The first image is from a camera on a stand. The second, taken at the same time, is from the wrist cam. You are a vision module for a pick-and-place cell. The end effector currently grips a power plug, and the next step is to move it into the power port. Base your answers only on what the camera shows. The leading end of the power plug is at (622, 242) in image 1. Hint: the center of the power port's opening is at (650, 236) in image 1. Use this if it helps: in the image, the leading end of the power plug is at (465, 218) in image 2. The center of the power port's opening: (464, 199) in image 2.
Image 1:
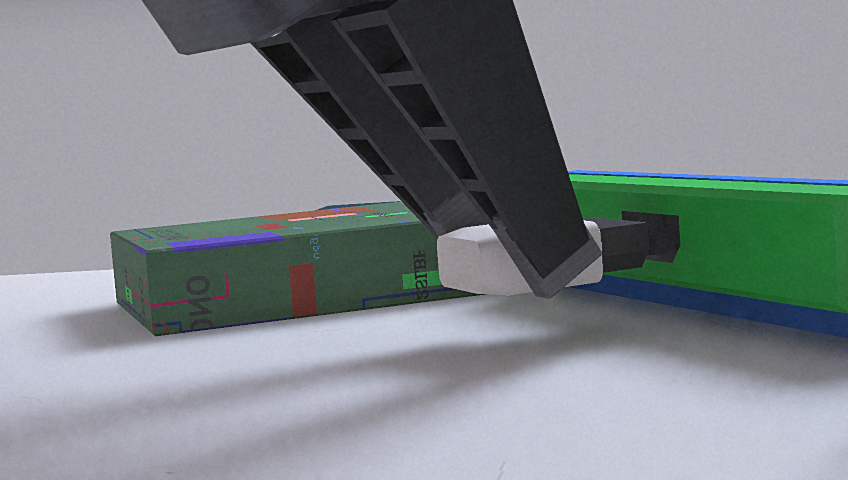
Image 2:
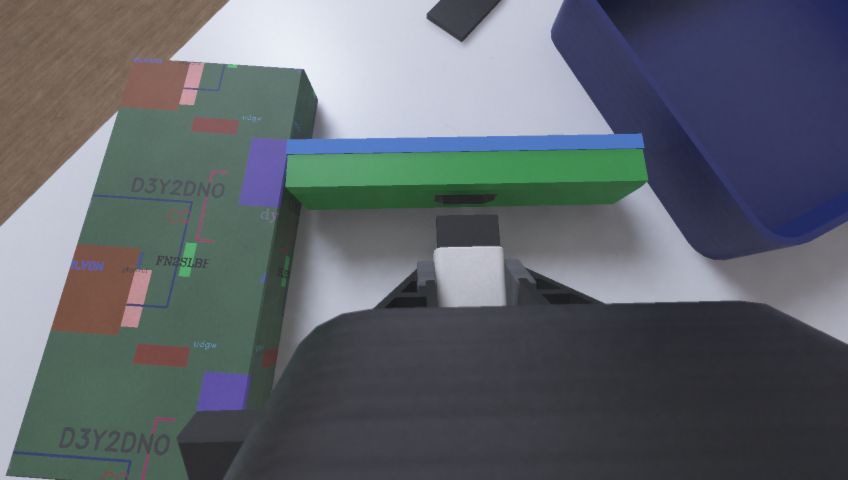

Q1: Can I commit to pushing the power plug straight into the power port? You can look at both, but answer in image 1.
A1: Yes. It's lined up and straight, so push it straight in.
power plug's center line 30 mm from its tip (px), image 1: (496, 259)
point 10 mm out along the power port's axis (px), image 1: (610, 242)
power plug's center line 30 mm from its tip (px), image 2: (470, 302)
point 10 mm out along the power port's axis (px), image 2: (466, 225)
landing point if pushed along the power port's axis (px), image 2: (464, 199)
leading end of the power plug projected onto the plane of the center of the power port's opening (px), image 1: (650, 238)
